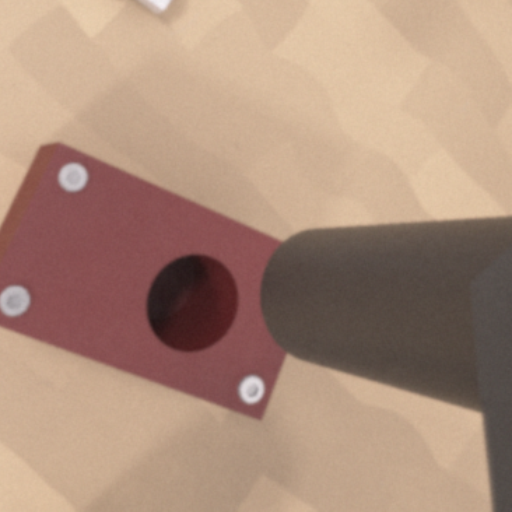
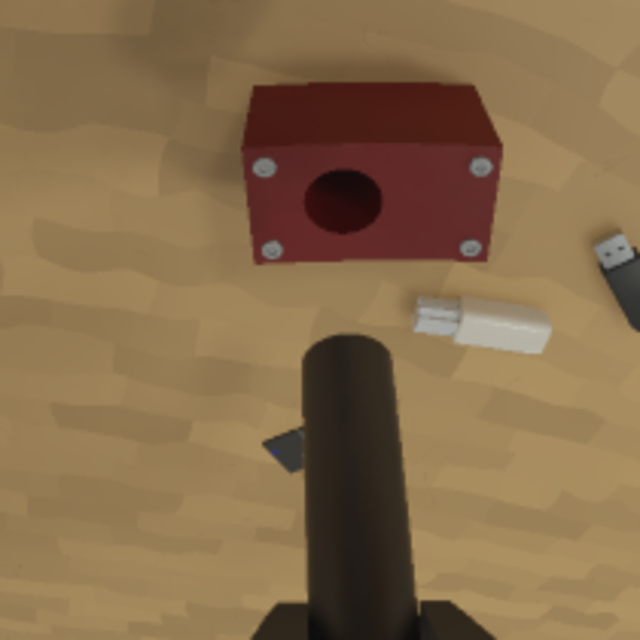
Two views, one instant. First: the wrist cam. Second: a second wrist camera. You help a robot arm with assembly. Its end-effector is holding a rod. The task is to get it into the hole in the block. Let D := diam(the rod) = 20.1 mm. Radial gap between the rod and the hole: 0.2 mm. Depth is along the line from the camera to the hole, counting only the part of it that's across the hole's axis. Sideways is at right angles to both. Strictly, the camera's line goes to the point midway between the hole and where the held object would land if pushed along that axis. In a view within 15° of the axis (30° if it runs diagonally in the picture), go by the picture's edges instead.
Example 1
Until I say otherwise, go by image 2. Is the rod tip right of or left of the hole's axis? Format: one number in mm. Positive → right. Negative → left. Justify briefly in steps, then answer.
Tip at (346, 357), hole at (343, 202)
Gap along the axis ≈ 50.5 mm
Pushed straight in, it lands at (340, 236)
Its miss has a component of 4.7 px left
Scale that way ≈ 3.79 px/mm
Offset = 4.7 / 3.79 = 1.2 mm
=> -1.2
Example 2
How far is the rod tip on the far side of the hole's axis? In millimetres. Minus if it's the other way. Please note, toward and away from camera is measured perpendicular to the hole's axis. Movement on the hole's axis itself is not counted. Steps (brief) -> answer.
Image 2: tip at (346, 357), hole at (343, 202)
Image 1: tip at (314, 293), hole at (193, 302)
Let g be the gap along the axis, d the offset away from image 2's camera, and s the offset to the right in image 2
s ≈ -1.3 mm
In image 2 it looks 34.8 mm out along the axis: 0.5 g + 0.86 d + 0.01 s = 34.8
In image 1 it looks -11.0 mm across the axis (down is positive): -0.98 d + 0.2 s = -11.0
Solving: g = 50.8 mm, d = 11.0 mm
=> 11.0
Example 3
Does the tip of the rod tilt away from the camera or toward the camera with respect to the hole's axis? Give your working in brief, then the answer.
If it were straight, the rod would be seen about 42° from end-on
It's seen about 49° from end-on
Its rear end leans 49 - 42 = 7° away from the camera, so its tip points toward the camera
=> Toward
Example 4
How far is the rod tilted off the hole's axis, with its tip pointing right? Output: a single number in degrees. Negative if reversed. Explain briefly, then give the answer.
Tip at (346, 357)
50 mm back along its center line: (359, 559)
If it were straight, that would be at (354, 544)
The difference has a component of 4.0 px right
At about 5.41 px/mm, that's 4.0 / 5.41 = 0.7 mm
Its rear end leans asin(0.7 / 50) = 1° that way, so its tip points left
=> -1
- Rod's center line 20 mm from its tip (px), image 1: (380, 300)
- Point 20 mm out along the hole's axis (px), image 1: (222, 321)
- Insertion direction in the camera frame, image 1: [-0.37, 0.10, 0.93]
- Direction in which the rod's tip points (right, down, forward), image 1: [-0.39, 0.21, 0.90]
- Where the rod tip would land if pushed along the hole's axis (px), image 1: (217, 255)
